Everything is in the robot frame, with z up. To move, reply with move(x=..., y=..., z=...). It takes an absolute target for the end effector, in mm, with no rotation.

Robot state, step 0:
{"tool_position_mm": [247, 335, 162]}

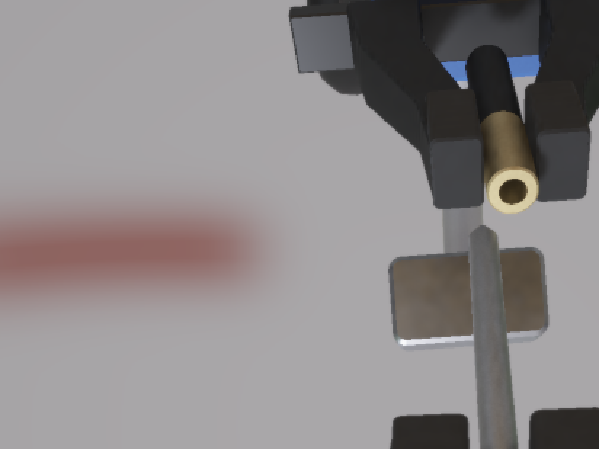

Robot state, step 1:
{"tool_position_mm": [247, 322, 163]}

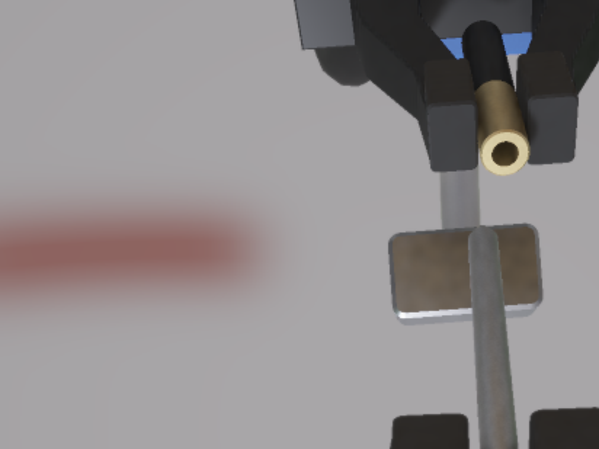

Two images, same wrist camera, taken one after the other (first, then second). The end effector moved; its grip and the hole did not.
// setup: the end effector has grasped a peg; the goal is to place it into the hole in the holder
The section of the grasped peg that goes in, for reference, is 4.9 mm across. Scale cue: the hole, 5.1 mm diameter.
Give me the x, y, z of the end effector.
[247, 322, 163]
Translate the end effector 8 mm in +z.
move(x=247, y=322, z=171)
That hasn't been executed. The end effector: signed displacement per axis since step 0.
[0, -13, 1]
